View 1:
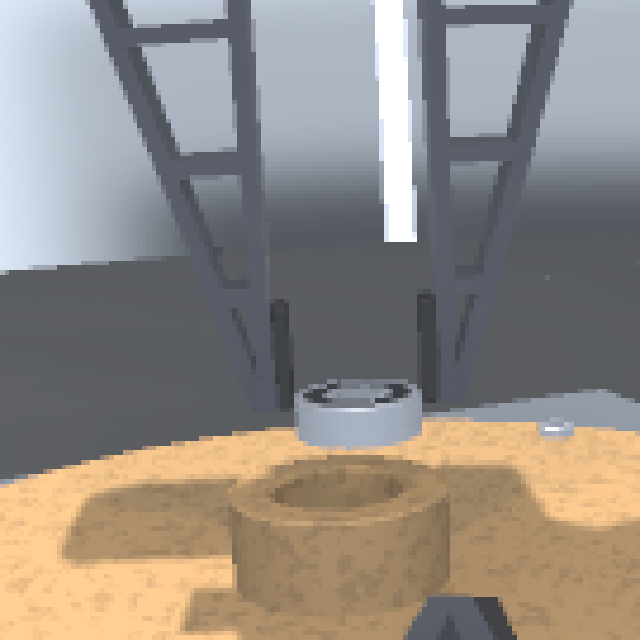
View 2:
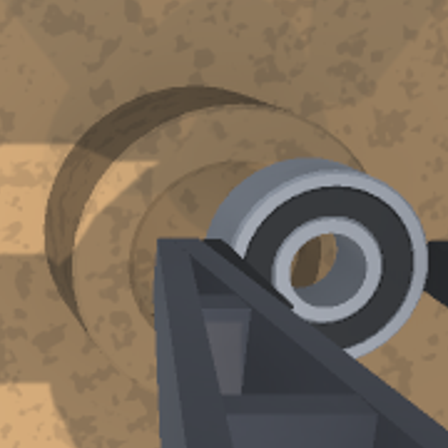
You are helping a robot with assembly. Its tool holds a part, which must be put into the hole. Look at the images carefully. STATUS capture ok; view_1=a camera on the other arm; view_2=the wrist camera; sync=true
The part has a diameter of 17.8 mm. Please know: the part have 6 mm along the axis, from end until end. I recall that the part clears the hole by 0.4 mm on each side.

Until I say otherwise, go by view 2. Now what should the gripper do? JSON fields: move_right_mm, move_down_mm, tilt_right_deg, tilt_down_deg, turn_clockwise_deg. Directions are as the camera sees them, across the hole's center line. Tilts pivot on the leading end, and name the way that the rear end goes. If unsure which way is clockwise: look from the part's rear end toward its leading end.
{"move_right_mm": -3.5, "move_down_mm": 2.8, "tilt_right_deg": 0, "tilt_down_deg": 0, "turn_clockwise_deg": 0}
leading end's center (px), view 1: (359, 431)
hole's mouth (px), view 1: (337, 486)
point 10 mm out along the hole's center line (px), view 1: (333, 416)
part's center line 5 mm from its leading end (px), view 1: (358, 396)
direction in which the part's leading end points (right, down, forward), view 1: [0.06, 0.95, 0.32]
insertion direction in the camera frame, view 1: [0.06, 0.95, 0.32]
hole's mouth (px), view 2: (230, 261)
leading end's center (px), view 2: (299, 252)
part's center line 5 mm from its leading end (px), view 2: (325, 268)
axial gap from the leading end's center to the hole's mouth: 0.0069 m
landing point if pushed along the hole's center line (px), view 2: (268, 232)
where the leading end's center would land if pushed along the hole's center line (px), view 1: (362, 478)

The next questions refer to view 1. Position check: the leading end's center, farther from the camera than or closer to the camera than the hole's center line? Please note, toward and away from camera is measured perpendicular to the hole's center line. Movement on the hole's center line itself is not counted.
farther
